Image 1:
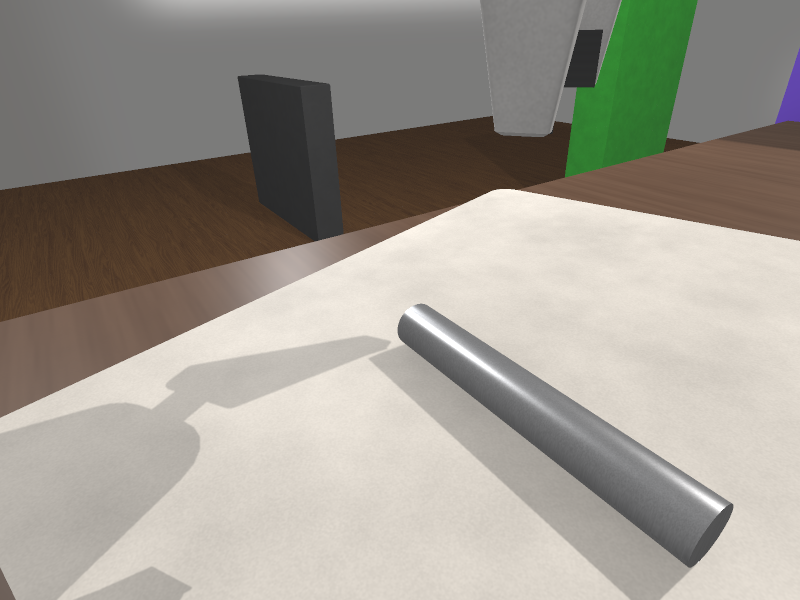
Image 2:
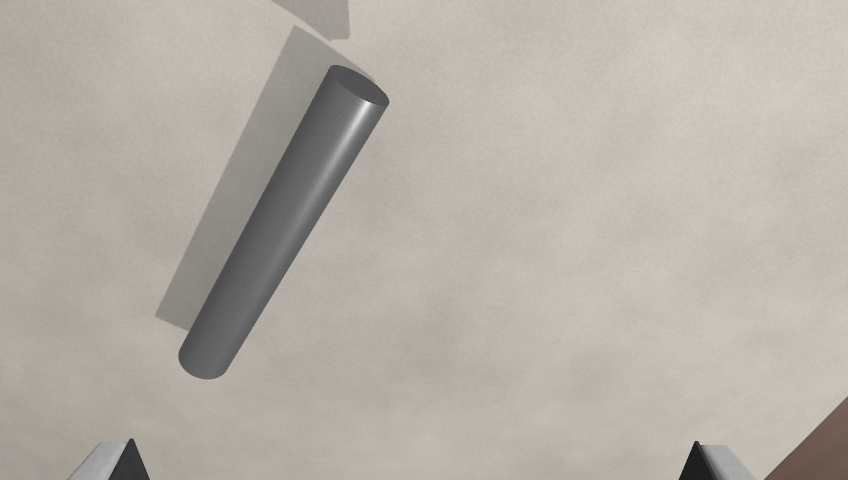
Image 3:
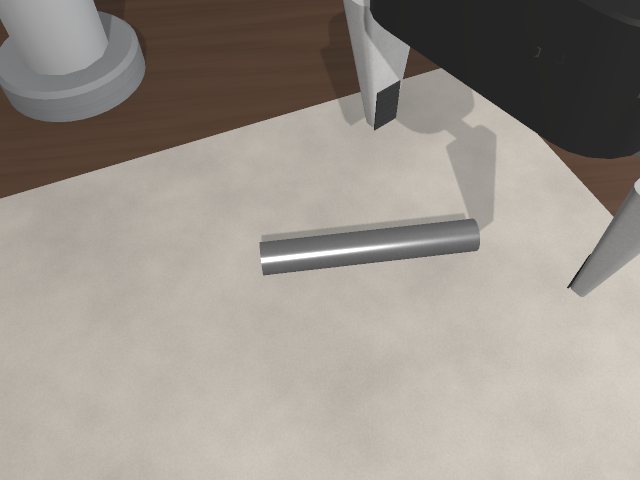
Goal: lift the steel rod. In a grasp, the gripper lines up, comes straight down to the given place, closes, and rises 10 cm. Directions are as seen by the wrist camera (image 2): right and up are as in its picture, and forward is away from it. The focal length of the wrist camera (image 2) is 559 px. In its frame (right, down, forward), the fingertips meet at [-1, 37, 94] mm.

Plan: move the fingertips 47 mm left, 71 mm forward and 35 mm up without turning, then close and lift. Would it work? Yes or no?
Yes
